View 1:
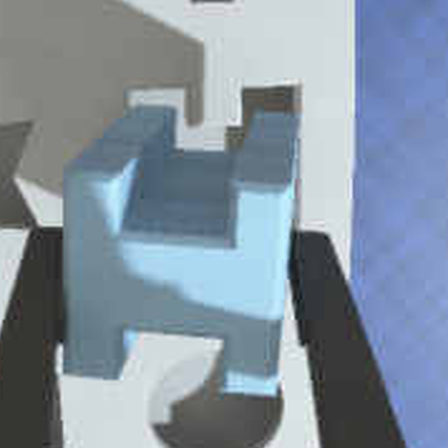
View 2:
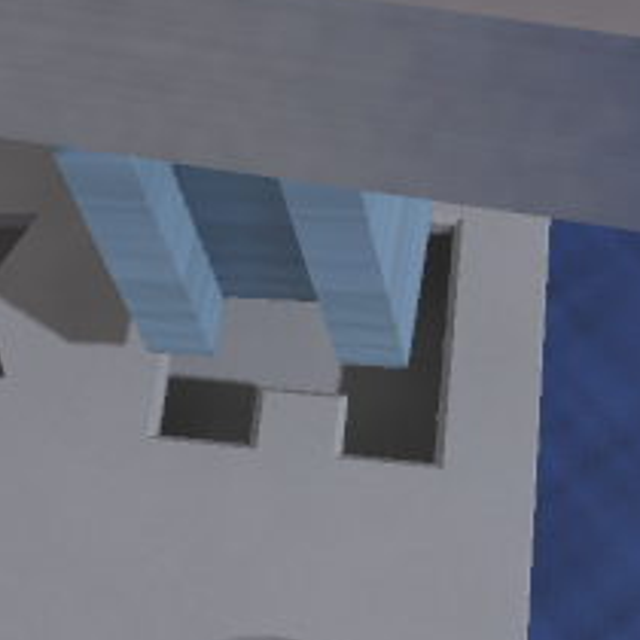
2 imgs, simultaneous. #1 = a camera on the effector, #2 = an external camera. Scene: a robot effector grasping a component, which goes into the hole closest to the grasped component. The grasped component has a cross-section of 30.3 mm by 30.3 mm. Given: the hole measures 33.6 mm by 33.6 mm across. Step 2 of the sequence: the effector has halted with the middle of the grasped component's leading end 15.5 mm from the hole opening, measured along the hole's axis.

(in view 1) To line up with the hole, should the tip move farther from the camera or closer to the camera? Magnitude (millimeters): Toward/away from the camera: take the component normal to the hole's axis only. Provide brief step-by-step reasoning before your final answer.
View 1: tip at (213, 187), hole at (214, 169)
View 2: tip at (299, 253), hole at (310, 322)
Let g be the gap along the axis, d the offset away from view 1's camera, and s the offset to the right in view 1
s ≈ -1.3 mm
In view 1 it looks 3.0 mm out along the axis: 0.27 g + 0.96 d + 0.01 s = 3.0
In view 2 it looks 8.2 mm out along the axis: 0.47 g - 0.86 d + 0.18 s = 8.2
Solving: g = 15.6 mm, d = -1.3 mm
Answer: Farther, 1.3 mm
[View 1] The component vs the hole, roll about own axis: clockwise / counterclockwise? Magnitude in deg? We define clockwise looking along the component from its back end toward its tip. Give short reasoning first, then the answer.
Across its tip, its midline runs from (140, 182) to (287, 192)
Matched to the hole, that would run from (140, 186) to (287, 188)
So it's rolled about 3° clockwise
Answer: Clockwise, 3°
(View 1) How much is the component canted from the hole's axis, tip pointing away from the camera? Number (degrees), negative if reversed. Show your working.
Tip at (213, 187)
50 mm back along its center line: (175, 277)
If it were straight, that would be at (244, 286)
The difference has a component of 27.9 px closer to the camera
At about 6.71 px/mm, that's 27.9 / 6.71 = 4.2 mm
Its back end leans asin(4.2 / 50) = 5° that way, so its tip points farther from the camera
Answer: 5
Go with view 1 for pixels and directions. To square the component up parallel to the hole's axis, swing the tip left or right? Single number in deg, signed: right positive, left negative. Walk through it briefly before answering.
Tip at (213, 187)
50 mm back along its center line: (175, 277)
If it were straight, that would be at (244, 286)
The difference has a component of 62.7 px left
At about 7.24 px/mm, that's 62.7 / 7.24 = 8.7 mm
Its back end leans asin(8.7 / 50) = 10° that way, so its tip points right
Answer: -10
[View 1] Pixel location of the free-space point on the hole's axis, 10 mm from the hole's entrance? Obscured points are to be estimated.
(219, 183)
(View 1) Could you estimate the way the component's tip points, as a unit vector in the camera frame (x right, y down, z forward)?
[0.19, -0.27, 0.94]
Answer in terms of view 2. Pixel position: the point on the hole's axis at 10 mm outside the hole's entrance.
(311, 283)
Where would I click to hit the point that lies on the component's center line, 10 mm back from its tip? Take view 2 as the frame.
(284, 205)
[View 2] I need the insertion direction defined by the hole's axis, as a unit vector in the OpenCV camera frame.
[-0.03, 0.51, 0.86]
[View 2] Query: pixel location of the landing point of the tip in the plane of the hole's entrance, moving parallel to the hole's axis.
(298, 315)
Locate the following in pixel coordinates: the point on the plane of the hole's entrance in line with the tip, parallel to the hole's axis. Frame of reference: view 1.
(207, 166)
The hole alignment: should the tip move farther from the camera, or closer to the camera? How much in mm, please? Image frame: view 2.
Closer, 1.0 mm
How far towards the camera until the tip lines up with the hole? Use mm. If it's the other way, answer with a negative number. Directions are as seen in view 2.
1.0
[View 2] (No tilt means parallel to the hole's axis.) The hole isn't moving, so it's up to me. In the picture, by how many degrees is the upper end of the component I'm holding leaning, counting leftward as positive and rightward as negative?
11°
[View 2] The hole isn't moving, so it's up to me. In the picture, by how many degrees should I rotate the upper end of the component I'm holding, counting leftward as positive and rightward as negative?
-11°
